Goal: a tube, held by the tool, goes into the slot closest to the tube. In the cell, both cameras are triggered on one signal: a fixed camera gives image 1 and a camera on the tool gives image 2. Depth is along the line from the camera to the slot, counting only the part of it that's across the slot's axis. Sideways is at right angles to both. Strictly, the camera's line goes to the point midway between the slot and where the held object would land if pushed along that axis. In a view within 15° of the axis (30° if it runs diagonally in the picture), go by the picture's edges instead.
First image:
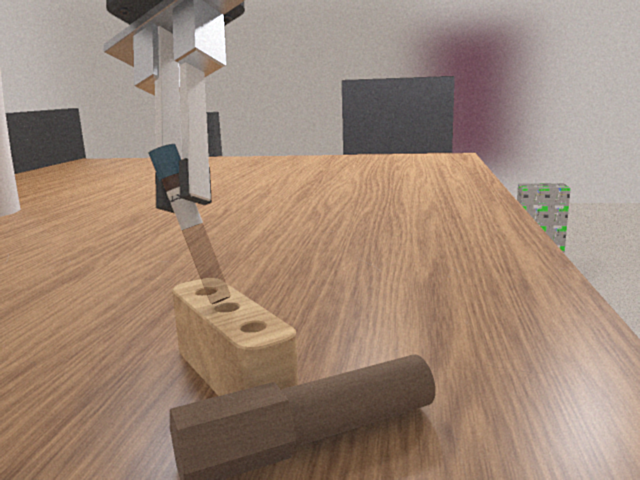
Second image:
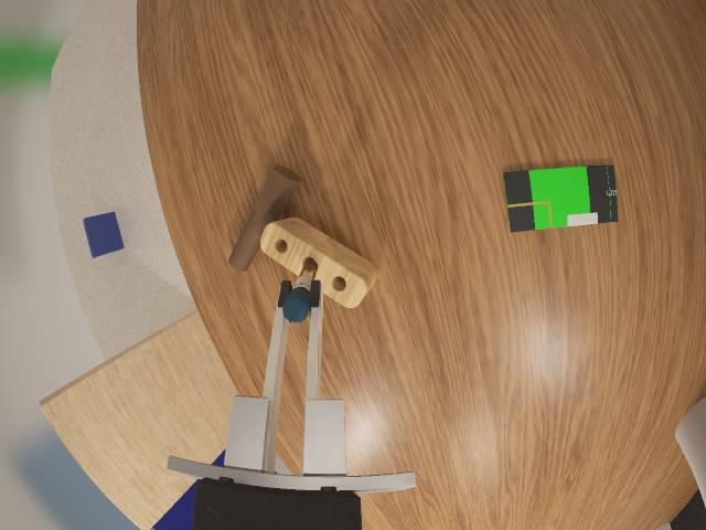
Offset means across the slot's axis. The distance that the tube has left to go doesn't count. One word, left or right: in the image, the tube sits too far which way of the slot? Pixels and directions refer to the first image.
left
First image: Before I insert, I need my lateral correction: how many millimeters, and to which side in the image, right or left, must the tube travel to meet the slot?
2.6 mm, right
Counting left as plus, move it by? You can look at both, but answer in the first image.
-2.6 mm
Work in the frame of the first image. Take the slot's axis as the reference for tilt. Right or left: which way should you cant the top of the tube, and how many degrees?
Right, 16 degrees
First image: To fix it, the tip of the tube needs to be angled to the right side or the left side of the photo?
It needs to be angled to the left side.
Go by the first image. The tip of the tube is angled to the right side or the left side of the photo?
It is angled to the right side.
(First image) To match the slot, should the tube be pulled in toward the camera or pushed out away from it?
Pulled in
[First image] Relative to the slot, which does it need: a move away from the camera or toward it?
toward
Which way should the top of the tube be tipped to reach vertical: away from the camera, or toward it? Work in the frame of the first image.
toward
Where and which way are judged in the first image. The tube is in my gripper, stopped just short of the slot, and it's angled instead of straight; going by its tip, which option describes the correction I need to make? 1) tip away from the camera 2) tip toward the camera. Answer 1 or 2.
1
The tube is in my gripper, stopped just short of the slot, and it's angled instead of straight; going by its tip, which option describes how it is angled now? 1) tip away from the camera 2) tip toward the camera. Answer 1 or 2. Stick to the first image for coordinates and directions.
2
